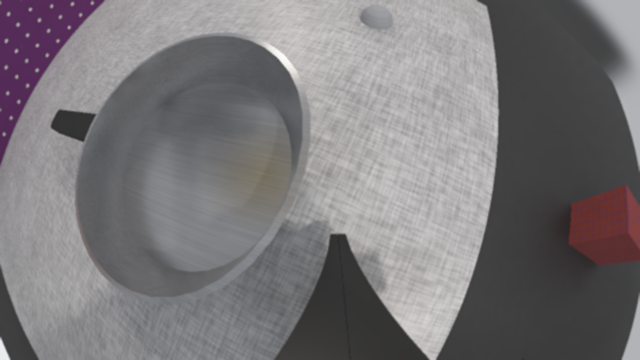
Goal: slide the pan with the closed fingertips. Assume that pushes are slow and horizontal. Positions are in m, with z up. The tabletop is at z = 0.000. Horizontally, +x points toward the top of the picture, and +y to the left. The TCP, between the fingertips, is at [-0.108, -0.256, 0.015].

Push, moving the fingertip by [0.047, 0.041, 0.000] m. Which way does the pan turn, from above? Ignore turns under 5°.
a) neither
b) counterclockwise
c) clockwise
b
